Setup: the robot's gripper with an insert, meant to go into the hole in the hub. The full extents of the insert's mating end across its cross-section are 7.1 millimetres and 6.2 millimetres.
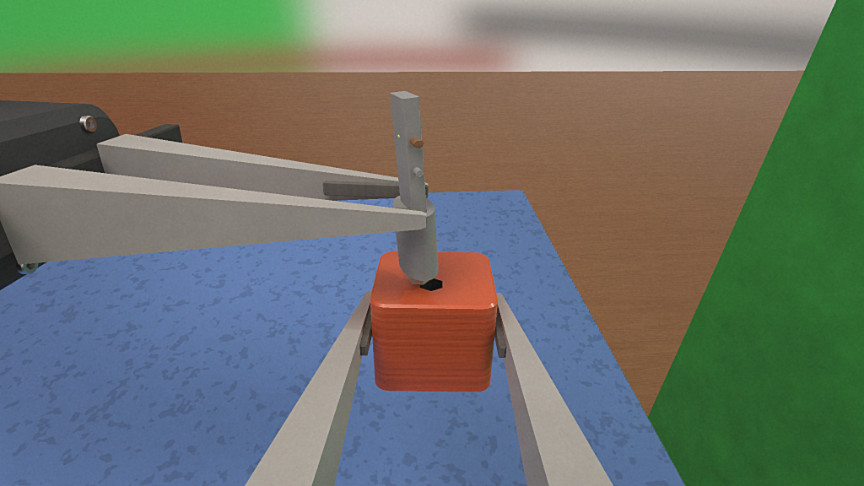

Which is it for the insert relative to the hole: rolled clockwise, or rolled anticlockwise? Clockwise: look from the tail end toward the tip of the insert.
anticlockwise
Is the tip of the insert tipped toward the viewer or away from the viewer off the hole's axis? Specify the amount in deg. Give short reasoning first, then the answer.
If it were straight, the insert would be seen about 59° from end-on
It's seen about 58° from end-on
Its tail end leans 59 - 58 = 1° toward the viewer, so its tip points away from the viewer
Final answer: 1° away
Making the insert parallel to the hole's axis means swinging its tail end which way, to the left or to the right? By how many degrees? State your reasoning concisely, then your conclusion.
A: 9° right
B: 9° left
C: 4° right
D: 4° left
Tip at x=419, y=279
50 mm back along its center line: x=405, y=112
If it were straight, that would be at x=419, y=111
The difference has a component of 14.0 px to the left
At about 3.91 px/mm, that's 14.0 / 3.91 = 3.6 mm
Its tail end leans asin(3.6 / 50) = 4° that way, so its tip points to the right
Final answer: C
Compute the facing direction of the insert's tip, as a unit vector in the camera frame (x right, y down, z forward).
[0.05, 0.89, 0.45]
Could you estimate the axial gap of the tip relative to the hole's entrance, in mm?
1.8
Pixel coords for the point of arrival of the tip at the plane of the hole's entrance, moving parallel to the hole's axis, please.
x=419, y=284
